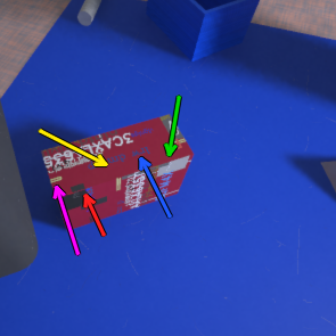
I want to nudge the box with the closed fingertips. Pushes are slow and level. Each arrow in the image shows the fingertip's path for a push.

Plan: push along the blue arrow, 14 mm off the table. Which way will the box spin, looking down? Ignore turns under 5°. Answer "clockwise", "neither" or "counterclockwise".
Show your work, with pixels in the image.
The push goes from [169, 216] to [141, 158].
In the image, it goes mostly up.
The center of mass is at [116, 174]. Projected to the push's height, it's at [116, 183].
The push's line passes right of the center of mass.
Pushing up, right of the center of mass, turns it counterclockwise.
Answer: counterclockwise
